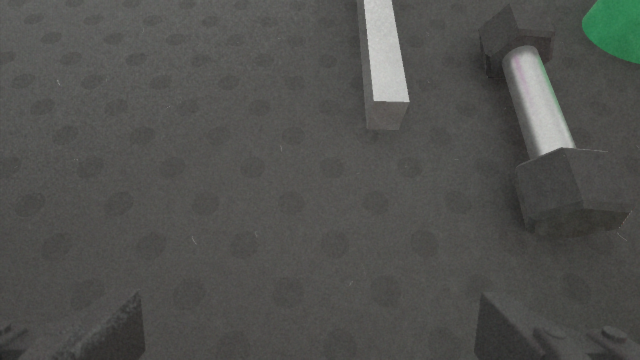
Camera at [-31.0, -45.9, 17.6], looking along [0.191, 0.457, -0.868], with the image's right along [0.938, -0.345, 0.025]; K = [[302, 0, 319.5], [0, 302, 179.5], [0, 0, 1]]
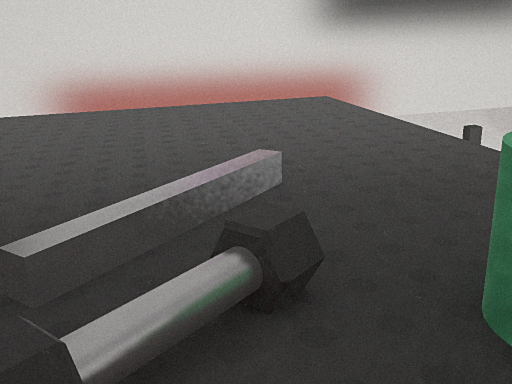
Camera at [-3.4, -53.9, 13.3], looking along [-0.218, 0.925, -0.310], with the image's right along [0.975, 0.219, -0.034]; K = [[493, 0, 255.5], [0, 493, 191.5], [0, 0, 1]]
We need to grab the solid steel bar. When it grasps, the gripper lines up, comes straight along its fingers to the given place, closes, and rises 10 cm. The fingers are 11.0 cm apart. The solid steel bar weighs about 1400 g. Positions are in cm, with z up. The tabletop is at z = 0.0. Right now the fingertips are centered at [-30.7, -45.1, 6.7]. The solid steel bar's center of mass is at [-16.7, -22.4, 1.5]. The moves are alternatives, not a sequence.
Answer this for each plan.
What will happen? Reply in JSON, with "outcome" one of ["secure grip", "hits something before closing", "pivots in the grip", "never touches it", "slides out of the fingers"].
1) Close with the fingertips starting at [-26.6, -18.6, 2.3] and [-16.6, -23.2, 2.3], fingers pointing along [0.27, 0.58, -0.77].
{"outcome": "hits something before closing"}
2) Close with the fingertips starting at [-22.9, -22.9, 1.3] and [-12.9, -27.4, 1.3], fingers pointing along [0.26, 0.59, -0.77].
{"outcome": "pivots in the grip"}
